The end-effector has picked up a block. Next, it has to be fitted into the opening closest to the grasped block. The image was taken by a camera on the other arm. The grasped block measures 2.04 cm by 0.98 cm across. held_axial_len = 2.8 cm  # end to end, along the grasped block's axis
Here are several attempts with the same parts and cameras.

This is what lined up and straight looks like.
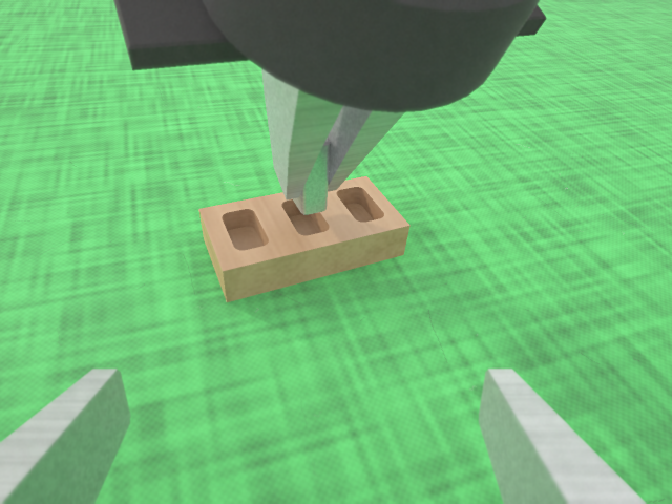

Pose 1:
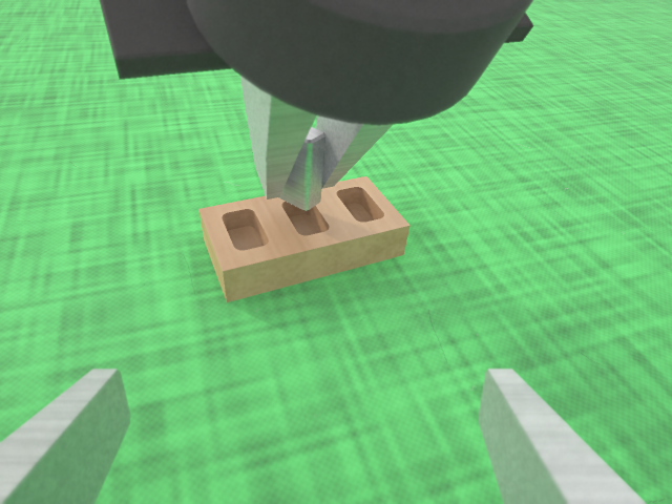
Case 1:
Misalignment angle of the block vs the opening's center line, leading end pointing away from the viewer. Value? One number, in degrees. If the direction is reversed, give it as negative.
-1

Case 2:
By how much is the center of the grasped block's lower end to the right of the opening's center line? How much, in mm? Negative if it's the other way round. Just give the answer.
-4.5

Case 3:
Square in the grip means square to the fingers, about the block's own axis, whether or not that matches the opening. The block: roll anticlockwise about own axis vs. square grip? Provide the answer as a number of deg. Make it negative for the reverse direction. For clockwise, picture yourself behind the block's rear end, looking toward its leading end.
30

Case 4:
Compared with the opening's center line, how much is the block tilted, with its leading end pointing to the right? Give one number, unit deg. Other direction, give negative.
-1
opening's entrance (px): x=304, y=215
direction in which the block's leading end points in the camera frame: [-0.09, 0.76, 0.64]
